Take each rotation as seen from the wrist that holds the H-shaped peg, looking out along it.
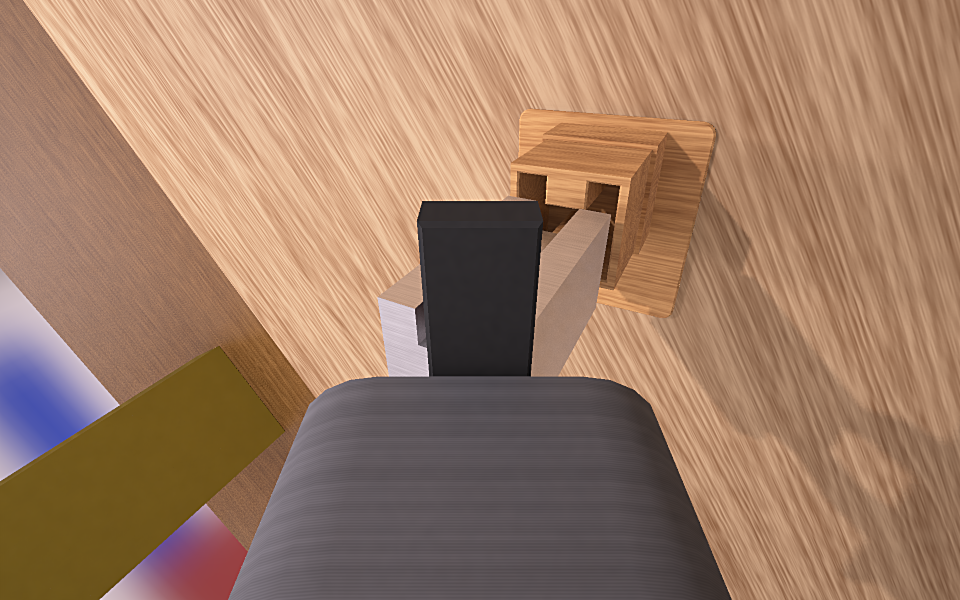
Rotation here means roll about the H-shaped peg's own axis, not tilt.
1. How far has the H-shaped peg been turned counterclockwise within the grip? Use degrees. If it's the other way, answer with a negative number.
0
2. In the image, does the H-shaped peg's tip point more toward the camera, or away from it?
away
